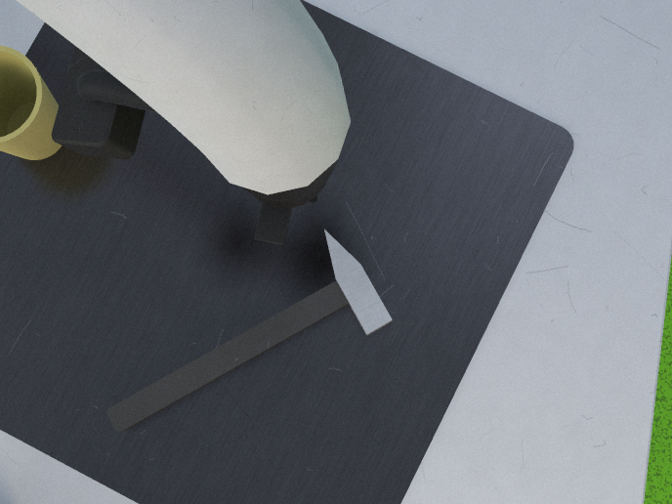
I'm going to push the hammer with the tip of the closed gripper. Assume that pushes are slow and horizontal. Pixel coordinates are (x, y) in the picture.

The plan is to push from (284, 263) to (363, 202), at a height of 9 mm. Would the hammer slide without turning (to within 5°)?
No
